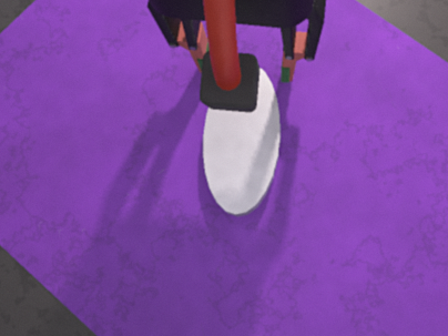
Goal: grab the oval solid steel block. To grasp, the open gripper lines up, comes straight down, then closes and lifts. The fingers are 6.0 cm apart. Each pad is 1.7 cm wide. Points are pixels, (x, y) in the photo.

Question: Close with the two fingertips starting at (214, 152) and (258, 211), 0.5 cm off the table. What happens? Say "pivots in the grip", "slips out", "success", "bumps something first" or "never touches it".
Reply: bumps something first
